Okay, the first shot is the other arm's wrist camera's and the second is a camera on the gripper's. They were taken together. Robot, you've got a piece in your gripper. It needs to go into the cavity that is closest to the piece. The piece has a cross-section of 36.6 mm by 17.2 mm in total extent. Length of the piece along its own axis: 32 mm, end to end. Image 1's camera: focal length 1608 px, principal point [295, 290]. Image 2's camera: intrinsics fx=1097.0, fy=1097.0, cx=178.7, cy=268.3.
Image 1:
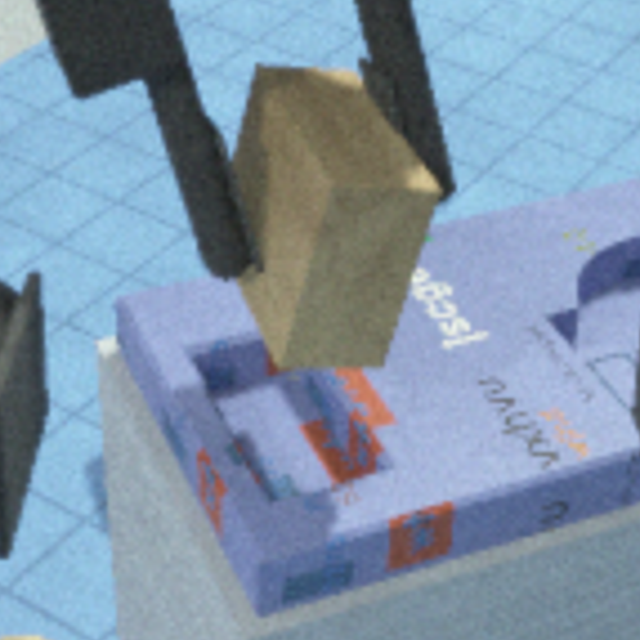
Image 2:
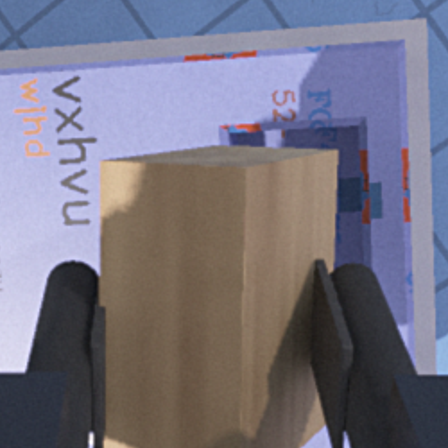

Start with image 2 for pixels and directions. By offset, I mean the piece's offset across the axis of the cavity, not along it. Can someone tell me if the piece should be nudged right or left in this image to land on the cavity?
It should be nudged right.
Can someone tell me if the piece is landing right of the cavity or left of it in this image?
It's landing left of it.
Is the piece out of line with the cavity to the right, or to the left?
left
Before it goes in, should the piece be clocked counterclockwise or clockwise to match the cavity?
counterclockwise
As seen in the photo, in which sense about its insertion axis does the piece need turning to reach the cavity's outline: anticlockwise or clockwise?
anticlockwise
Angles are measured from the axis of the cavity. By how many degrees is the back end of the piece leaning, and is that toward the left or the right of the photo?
13°, toward the left.
